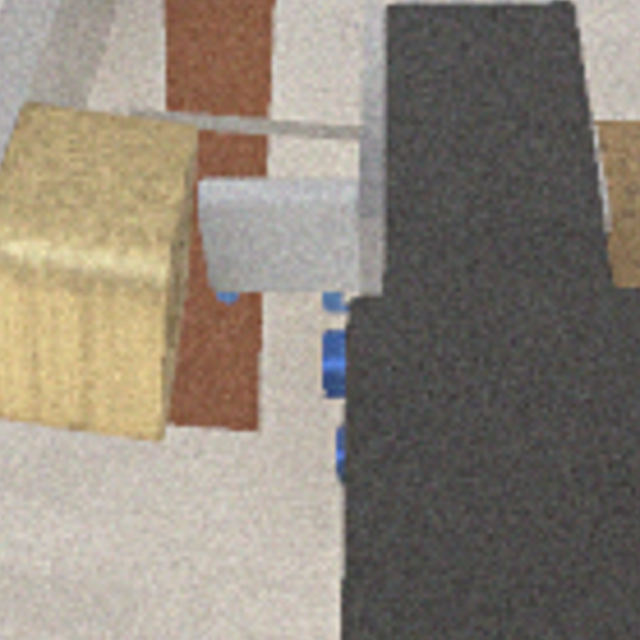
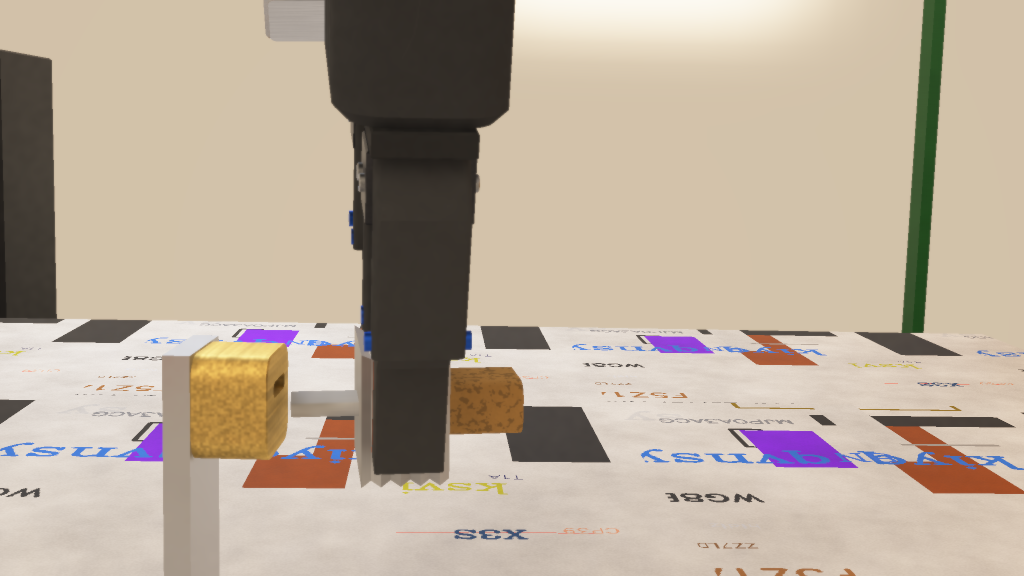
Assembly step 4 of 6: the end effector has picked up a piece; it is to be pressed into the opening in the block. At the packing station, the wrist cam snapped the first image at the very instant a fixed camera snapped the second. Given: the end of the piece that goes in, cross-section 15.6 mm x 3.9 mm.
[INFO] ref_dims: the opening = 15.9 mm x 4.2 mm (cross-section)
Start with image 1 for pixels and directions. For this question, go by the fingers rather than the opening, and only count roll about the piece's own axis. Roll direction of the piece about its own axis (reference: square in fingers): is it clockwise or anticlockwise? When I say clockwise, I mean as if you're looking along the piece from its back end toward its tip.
Clockwise
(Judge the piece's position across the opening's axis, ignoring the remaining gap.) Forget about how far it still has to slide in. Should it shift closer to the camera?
Yes
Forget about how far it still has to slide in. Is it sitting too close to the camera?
No
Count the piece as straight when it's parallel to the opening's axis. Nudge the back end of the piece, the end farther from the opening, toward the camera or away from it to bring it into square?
Away from it
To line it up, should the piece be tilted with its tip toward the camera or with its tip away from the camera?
Tilt it 7° with its tip toward the camera.
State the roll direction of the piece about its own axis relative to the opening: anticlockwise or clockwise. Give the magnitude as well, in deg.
Anticlockwise, 2°
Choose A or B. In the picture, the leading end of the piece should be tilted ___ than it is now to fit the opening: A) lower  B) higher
B
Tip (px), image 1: x=205, y=236
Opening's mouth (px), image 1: x=176, y=300
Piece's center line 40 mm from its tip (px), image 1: x=577, y=232
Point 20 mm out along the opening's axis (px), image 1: x=362, y=322
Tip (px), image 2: x=290, y=404
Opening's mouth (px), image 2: x=279, y=385
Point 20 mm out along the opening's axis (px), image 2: x=355, y=386
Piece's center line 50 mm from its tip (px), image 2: x=477, y=399
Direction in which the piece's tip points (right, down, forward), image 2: [-0.99, 0.01, -0.17]
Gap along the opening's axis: 2 mm
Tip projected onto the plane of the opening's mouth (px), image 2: x=282, y=403
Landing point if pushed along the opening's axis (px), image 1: x=184, y=233
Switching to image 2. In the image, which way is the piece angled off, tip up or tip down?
Tip down
